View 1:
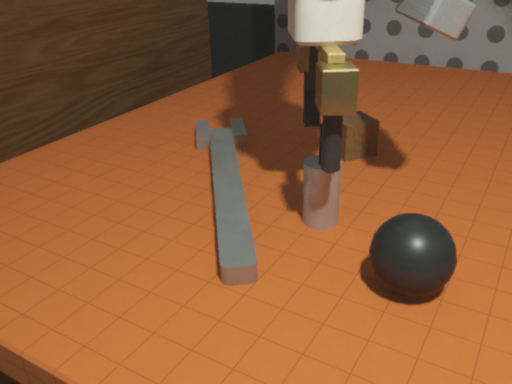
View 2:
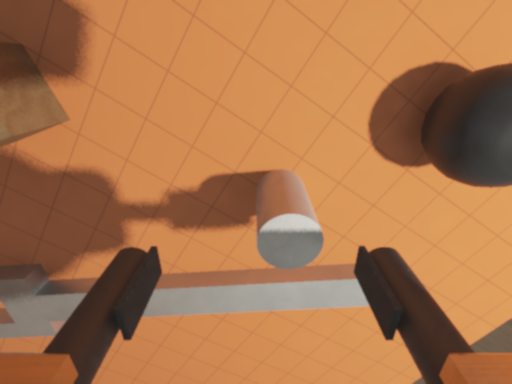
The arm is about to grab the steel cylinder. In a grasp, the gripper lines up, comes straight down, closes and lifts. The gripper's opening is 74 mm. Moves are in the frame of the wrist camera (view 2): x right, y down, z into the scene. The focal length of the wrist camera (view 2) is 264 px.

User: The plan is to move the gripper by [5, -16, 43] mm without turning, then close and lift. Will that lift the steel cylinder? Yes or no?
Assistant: Yes

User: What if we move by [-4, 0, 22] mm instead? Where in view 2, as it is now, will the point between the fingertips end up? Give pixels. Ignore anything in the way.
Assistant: [248, 246]

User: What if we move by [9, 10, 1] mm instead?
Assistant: [281, 282]

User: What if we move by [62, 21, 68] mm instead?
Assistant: [354, 264]

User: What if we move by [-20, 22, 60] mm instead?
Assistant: [224, 269]

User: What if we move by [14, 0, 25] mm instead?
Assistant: [286, 245]

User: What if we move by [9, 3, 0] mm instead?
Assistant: [280, 267]

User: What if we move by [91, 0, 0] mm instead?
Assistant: [497, 258]
